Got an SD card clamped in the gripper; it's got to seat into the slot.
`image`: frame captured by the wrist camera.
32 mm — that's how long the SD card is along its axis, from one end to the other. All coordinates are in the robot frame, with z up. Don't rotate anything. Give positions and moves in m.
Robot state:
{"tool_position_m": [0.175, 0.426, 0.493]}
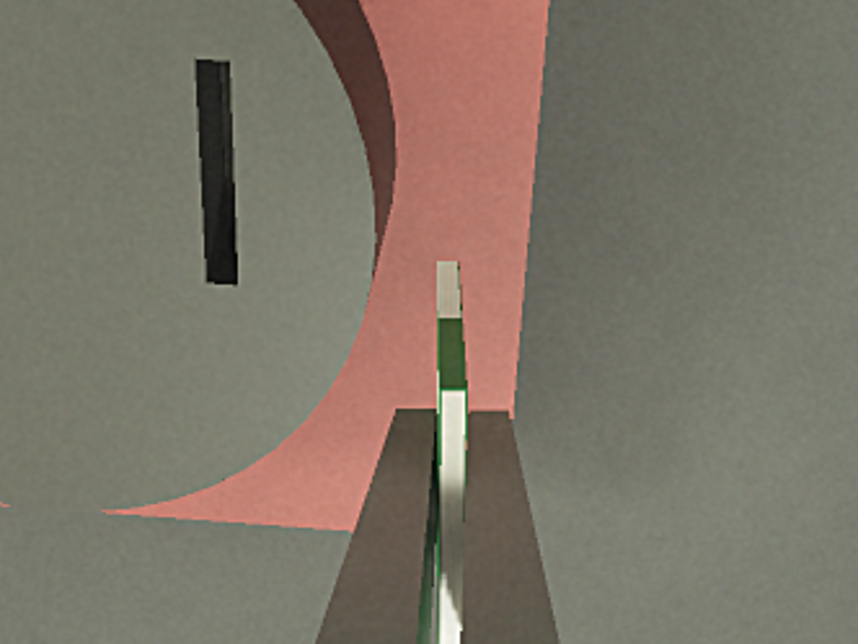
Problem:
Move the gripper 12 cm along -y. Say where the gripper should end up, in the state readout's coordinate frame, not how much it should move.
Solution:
[0.175, 0.306, 0.493]
